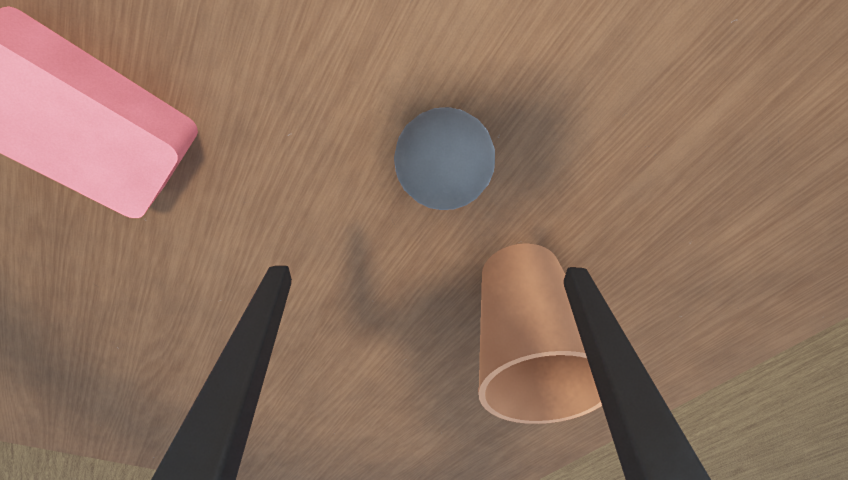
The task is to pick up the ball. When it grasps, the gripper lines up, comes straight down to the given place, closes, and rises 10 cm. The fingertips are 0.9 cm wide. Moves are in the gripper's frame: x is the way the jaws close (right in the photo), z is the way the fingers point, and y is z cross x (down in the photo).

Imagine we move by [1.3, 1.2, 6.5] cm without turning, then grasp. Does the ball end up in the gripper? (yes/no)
no

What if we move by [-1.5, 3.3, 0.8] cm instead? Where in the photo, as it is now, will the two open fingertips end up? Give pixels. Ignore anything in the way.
[272, 316] and [504, 317]

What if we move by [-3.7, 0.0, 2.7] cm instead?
[206, 221] and [450, 222]

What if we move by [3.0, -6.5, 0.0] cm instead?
[365, 84] and [747, 89]
